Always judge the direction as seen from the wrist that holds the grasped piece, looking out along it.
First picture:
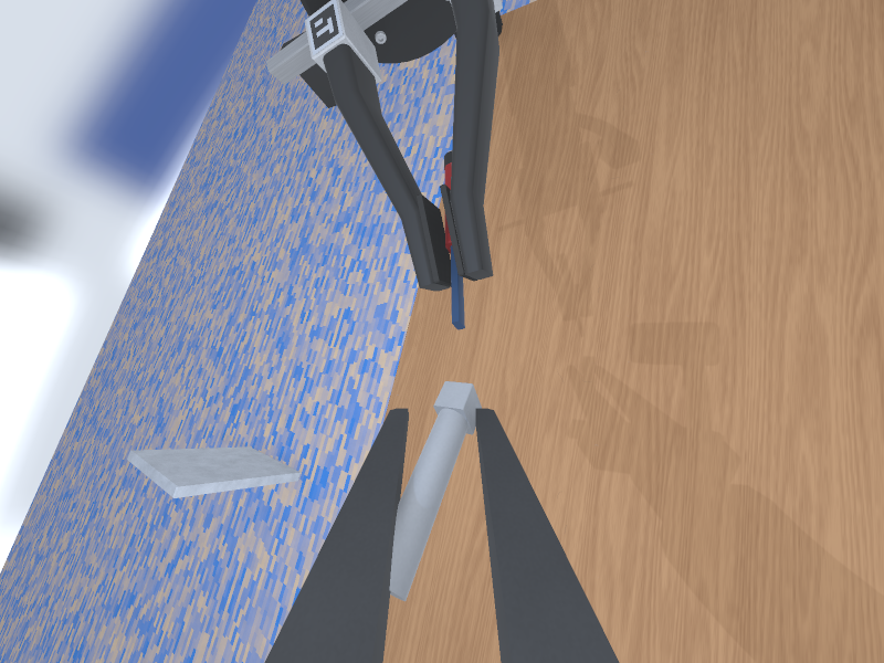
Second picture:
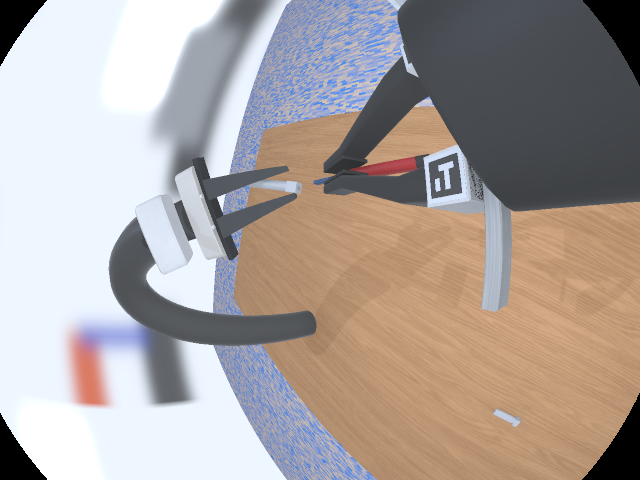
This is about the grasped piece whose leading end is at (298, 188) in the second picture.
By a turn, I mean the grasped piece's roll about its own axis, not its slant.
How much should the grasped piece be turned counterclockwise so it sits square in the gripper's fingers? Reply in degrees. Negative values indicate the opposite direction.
-18.9

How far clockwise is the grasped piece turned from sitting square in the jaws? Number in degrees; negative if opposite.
-18.9
